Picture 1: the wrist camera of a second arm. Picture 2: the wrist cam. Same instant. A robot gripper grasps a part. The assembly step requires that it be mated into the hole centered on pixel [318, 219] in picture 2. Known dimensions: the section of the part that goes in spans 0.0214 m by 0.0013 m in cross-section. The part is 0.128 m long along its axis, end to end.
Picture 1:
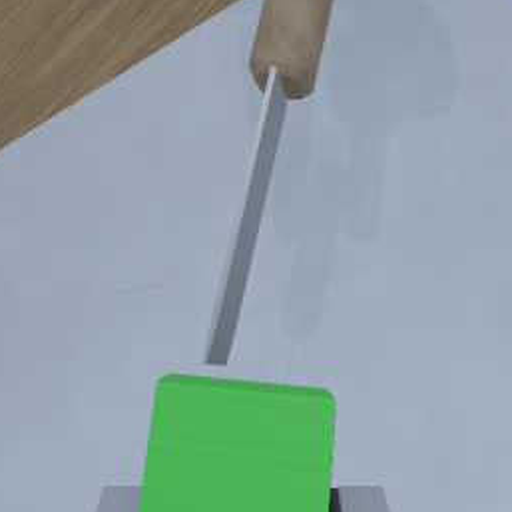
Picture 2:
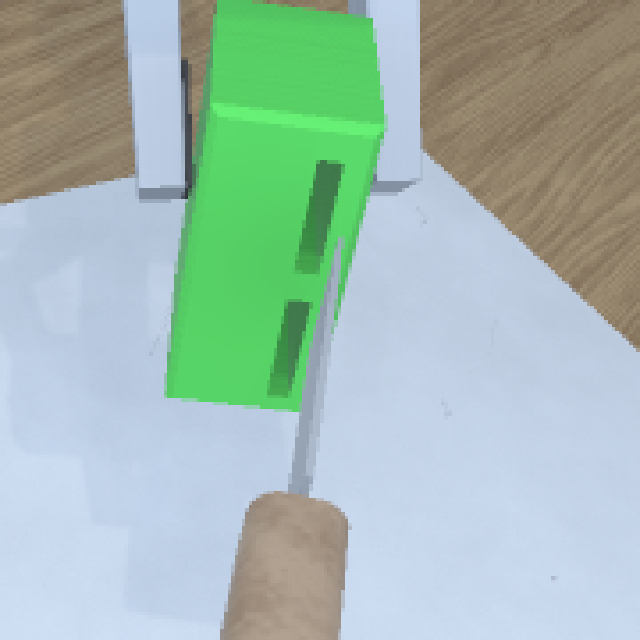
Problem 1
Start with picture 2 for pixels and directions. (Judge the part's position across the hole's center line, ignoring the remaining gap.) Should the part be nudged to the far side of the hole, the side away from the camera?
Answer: No
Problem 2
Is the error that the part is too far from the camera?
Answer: Yes
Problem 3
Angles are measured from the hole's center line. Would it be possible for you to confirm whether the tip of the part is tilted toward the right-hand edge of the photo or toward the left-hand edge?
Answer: It is tilted toward the right-hand edge.
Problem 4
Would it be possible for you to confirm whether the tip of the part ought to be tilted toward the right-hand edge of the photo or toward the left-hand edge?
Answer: It ought to be tilted toward the left-hand edge.
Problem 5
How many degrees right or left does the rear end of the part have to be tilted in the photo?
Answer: 6° right.
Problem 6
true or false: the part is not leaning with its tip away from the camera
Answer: false
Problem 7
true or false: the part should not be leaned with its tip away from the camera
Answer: true
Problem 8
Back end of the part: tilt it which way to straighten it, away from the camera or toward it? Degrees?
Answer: Away from the camera, 8°
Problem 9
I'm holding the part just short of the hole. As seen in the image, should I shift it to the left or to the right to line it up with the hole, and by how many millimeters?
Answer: To the left, 1.1 mm
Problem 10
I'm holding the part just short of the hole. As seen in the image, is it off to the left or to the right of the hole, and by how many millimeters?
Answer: To the right, 1.1 mm
